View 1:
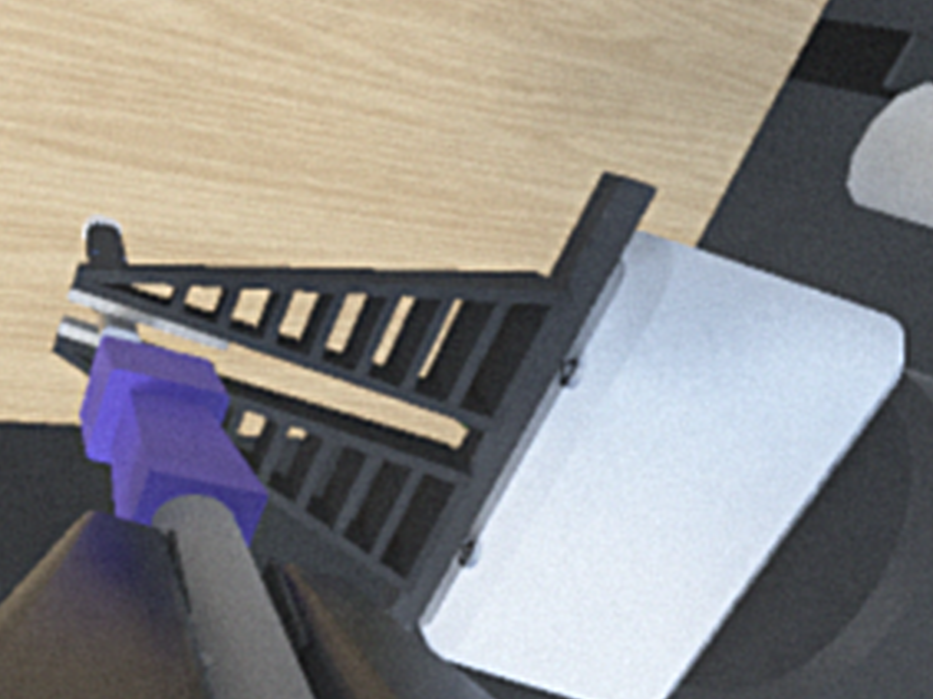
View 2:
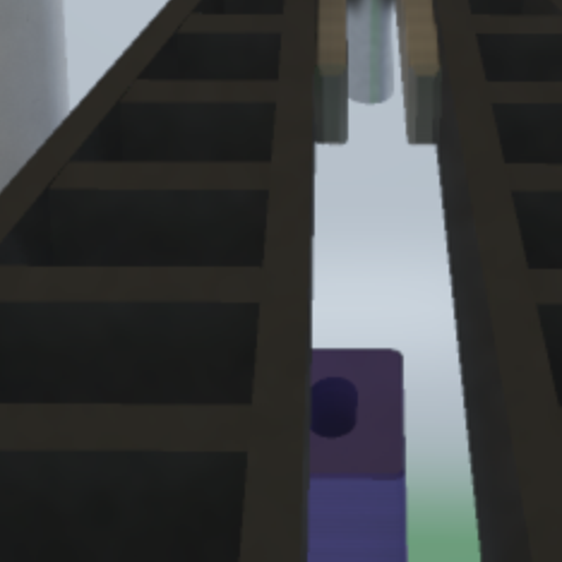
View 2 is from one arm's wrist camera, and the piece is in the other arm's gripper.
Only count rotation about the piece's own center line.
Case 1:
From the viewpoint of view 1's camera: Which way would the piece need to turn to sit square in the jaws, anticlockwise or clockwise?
clockwise
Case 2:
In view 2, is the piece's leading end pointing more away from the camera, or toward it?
toward
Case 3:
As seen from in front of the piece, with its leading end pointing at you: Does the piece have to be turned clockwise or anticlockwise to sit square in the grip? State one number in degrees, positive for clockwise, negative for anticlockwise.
-2
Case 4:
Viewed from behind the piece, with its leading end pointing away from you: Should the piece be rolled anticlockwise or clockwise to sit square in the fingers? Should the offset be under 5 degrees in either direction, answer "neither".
neither
